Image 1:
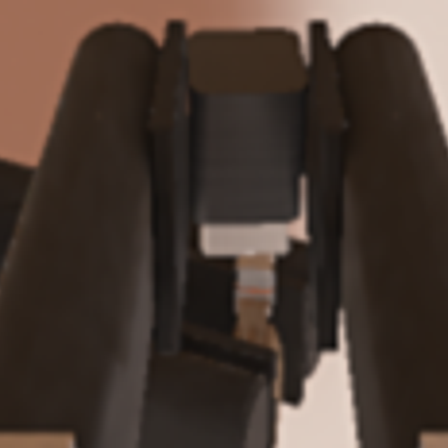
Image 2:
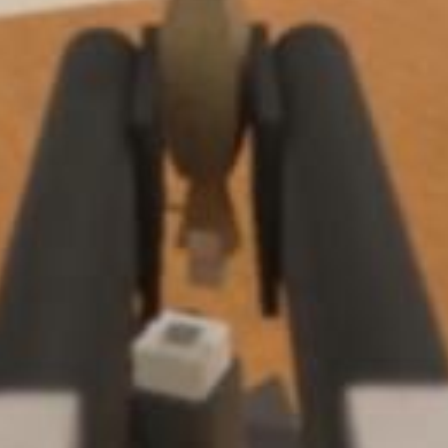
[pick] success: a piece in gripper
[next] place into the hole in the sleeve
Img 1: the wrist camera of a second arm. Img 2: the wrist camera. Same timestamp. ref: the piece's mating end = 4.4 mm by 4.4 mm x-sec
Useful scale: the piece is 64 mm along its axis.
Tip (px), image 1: x=255, y=257
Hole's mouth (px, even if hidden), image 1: x=243, y=229
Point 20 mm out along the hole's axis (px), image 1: x=241, y=349
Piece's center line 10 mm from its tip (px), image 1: x=253, y=314
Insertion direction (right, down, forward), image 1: [0.02, -0.81, -0.59]
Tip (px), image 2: x=209, y=279
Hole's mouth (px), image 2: x=181, y=334
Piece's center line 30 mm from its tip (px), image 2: x=205, y=55
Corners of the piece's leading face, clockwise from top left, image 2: x=198, y=268, x=231, y=273, x=221, y=290, x=187, y=285
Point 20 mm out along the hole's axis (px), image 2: x=171, y=194
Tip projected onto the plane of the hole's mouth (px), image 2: x=212, y=332
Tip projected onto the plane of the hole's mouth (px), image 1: x=256, y=209
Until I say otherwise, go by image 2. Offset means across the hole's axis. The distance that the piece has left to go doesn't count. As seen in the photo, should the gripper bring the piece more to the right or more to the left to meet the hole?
It should bring it more to the left.
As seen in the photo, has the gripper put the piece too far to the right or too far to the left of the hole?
It has put it too far to the right.
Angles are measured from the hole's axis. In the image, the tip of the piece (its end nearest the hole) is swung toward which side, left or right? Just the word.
left
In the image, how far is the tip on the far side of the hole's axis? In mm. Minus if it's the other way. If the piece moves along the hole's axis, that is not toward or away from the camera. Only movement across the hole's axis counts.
0
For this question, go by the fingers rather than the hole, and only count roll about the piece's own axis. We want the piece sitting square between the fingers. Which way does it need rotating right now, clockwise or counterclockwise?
It needs rotating counterclockwise, by 17.9°.
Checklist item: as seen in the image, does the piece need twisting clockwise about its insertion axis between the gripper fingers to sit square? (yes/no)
No
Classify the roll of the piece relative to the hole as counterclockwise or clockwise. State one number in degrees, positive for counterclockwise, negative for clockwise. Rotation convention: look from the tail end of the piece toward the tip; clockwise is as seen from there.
6.9
